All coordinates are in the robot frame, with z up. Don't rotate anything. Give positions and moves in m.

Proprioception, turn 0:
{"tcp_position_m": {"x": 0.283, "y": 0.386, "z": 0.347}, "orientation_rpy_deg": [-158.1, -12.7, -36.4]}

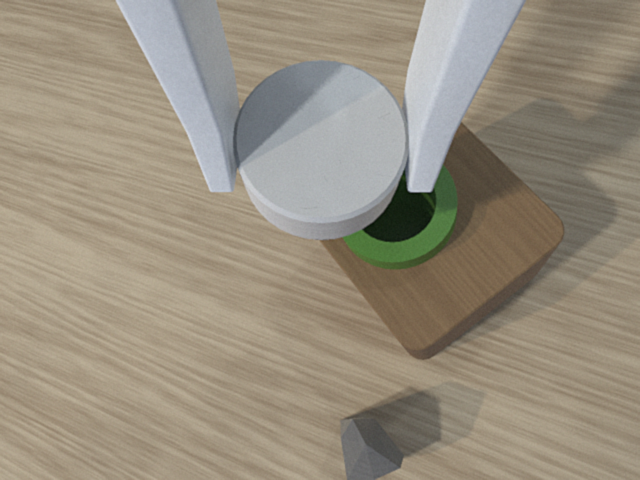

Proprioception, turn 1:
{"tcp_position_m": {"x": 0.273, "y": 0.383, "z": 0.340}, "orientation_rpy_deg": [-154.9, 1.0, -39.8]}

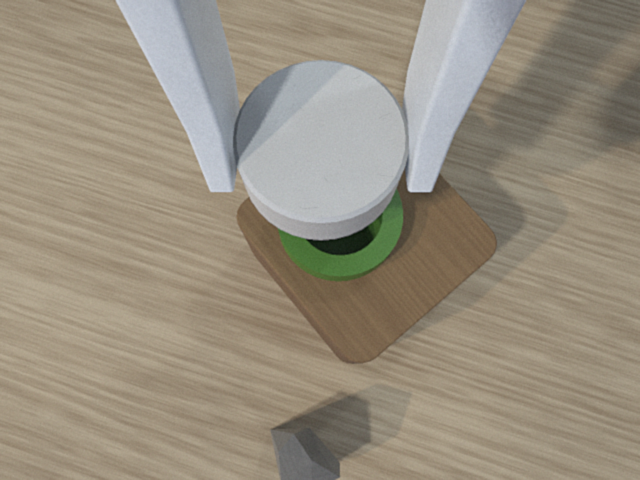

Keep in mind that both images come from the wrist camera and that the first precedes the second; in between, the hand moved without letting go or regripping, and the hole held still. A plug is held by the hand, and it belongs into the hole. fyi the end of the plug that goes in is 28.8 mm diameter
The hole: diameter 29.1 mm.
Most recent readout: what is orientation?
[-154.9, 1.0, -39.8]
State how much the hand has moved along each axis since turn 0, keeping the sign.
{"x": -0.010, "y": -0.003, "z": -0.007}
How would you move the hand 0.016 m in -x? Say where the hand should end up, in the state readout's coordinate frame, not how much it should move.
{"x": 0.257, "y": 0.383, "z": 0.340}
